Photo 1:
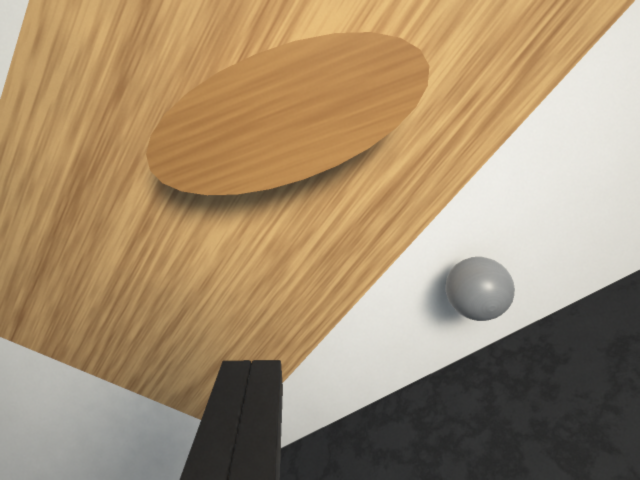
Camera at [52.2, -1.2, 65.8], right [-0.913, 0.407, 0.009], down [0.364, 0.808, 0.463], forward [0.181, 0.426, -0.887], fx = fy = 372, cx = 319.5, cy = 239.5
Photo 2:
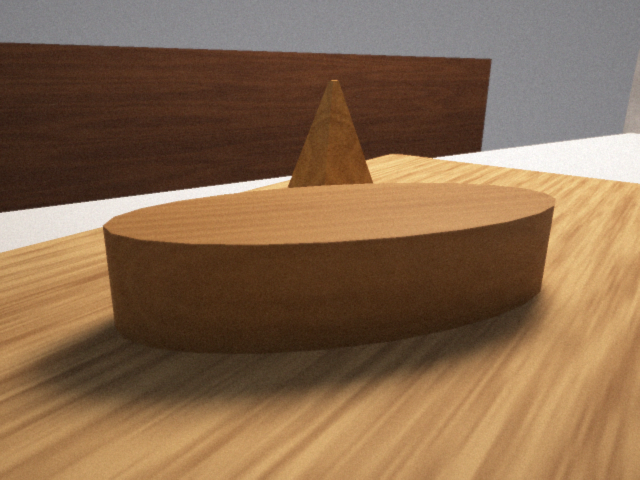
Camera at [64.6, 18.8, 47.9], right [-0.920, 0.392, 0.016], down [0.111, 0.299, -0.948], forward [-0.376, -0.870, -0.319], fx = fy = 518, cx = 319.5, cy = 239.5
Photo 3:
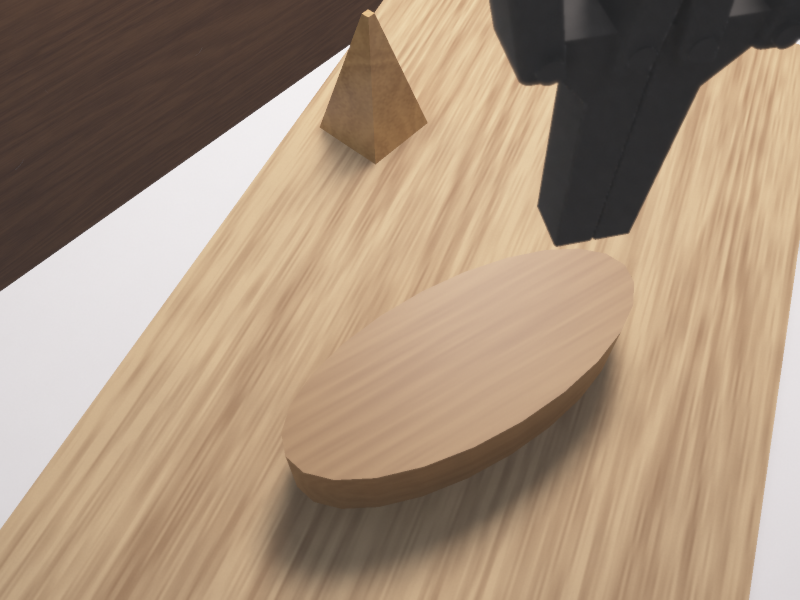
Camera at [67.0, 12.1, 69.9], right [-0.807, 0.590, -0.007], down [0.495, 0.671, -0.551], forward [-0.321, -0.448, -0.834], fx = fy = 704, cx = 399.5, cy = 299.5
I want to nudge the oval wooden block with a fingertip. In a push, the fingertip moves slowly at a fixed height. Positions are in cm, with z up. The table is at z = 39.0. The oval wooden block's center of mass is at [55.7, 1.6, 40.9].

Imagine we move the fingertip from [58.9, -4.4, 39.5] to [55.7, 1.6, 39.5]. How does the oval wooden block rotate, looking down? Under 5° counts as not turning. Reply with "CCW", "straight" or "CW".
straight
